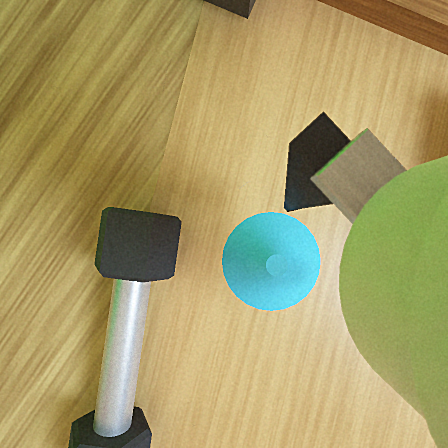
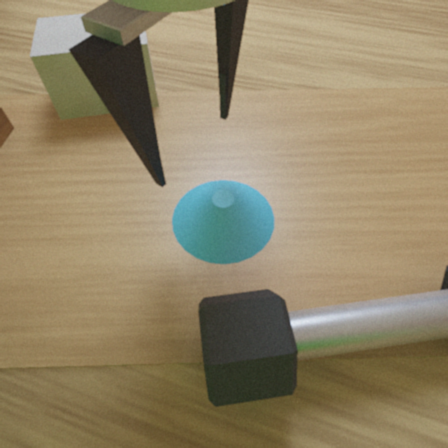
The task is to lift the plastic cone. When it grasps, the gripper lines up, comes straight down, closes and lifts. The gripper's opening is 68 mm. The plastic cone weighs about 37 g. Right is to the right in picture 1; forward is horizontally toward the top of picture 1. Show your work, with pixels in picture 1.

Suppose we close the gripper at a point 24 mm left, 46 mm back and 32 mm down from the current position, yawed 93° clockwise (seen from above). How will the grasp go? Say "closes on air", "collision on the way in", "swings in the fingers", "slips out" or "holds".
Open fingertips: [242, 345] and [316, 282]
Their height above the table: 14 mm
Way in: clear.
Between the pads: nothing. They close 6 mm short of it.
Answer: closes on air
